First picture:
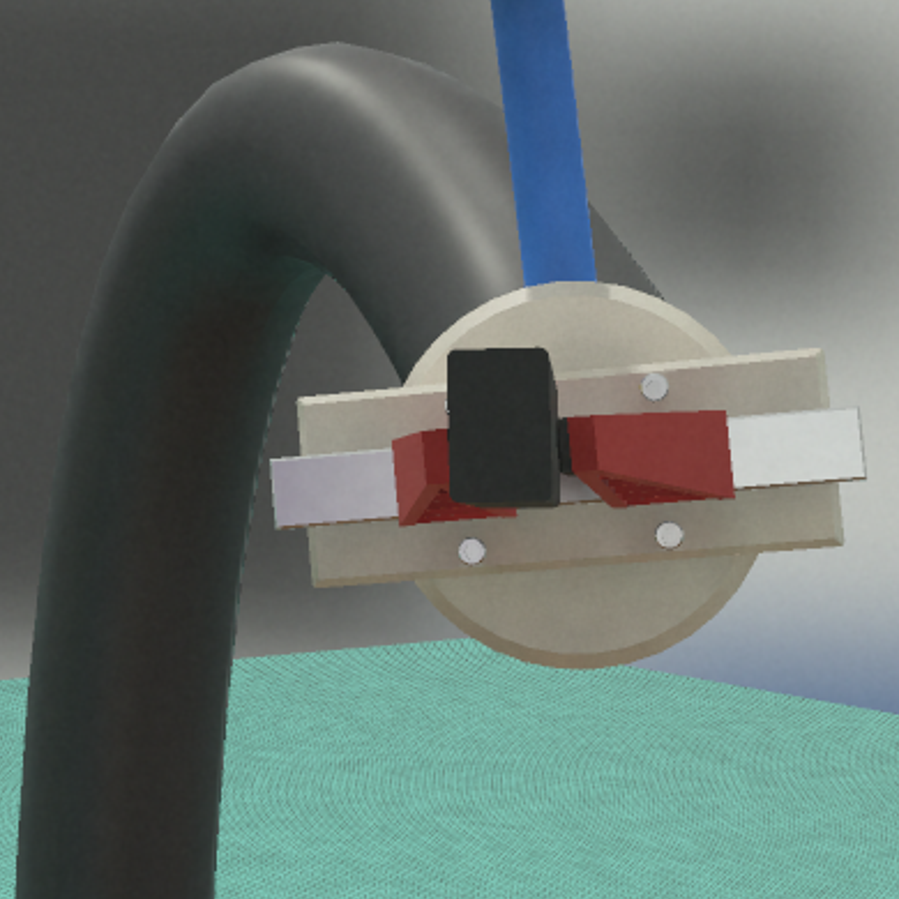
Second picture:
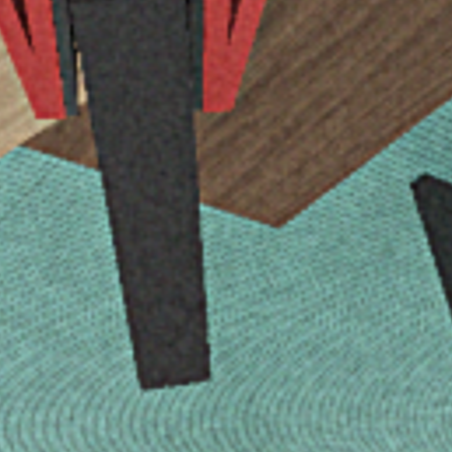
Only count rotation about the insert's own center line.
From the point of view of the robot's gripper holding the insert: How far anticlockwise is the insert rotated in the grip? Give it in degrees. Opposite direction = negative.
+4
